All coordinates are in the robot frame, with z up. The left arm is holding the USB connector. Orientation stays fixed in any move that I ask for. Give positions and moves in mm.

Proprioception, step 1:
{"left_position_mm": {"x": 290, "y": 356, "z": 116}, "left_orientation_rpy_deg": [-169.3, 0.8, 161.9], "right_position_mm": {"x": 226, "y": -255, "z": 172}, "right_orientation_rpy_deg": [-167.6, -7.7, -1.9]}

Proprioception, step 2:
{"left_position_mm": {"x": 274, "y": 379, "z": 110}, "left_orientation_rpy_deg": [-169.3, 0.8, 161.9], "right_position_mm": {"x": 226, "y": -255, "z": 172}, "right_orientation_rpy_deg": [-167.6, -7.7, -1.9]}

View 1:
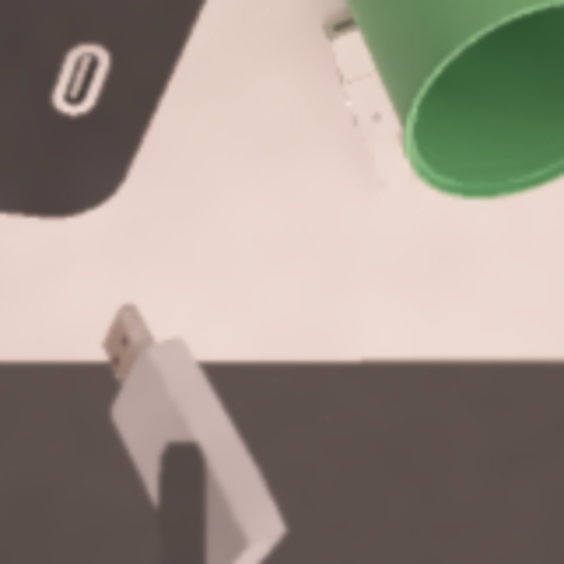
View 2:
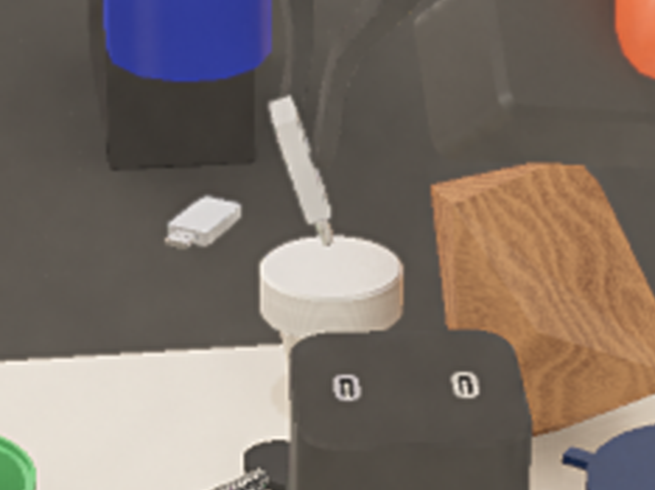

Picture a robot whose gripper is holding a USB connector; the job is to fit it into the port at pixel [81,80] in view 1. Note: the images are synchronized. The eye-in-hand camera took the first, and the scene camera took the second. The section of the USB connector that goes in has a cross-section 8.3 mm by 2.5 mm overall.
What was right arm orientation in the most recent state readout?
[-167.6, -7.7, -1.9]
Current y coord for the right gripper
-255 mm
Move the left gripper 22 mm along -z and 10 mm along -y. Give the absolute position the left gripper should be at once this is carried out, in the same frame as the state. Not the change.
{"x": 274, "y": 369, "z": 88}
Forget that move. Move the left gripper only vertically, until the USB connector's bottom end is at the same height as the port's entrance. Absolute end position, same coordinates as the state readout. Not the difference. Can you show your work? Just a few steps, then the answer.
Now at {"x": 274, "y": 379, "z": 110}
Move by {"x": 0, "y": 0, "z": -30}
x: 274 + 0 = 274
y: 379 + 0 = 379
z: 110 - 30 = 80
Final answer: {"x": 274, "y": 379, "z": 80}
